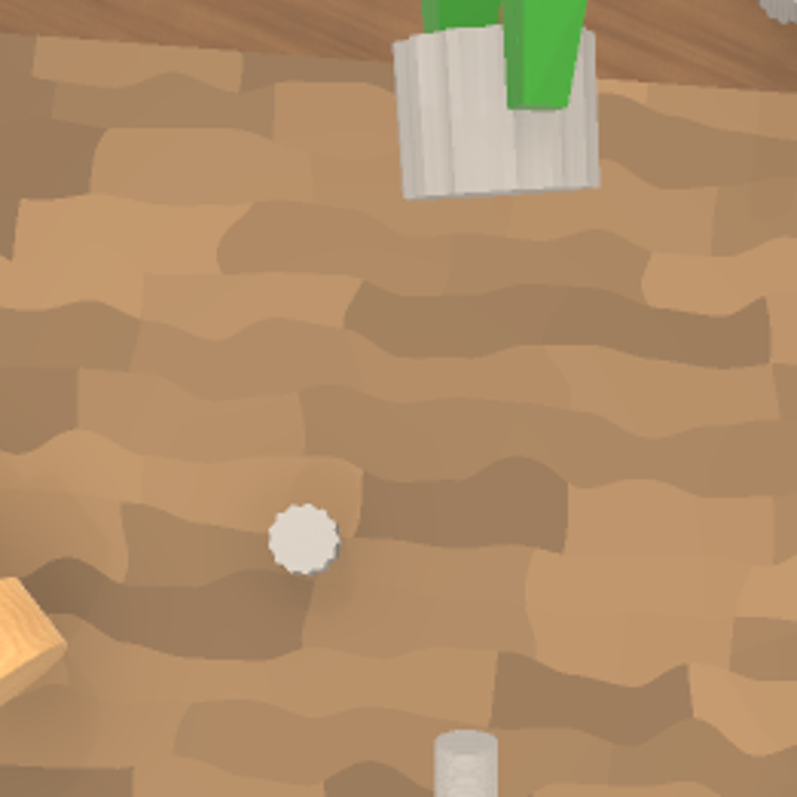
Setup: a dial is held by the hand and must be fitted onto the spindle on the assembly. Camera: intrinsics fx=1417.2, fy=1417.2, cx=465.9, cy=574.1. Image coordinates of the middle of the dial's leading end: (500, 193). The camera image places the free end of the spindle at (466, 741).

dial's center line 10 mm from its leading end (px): (495, 84)
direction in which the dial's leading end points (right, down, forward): [0.06, 0.97, 0.23]
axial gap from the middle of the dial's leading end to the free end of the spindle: 57 mm
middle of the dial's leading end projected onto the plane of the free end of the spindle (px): (497, 743)
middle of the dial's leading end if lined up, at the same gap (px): (466, 193)
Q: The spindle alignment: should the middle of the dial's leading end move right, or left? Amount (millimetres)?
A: 3 mm left
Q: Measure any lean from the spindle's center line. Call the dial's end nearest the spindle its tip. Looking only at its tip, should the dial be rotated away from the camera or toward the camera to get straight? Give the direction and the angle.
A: Away from the camera, 2°
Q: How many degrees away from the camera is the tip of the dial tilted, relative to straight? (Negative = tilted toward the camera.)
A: -2°
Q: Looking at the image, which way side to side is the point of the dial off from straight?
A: Right
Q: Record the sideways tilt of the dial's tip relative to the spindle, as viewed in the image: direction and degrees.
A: Right, 3°
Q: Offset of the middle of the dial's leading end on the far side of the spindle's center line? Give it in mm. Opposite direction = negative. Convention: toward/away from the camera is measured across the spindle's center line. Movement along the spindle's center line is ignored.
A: -1
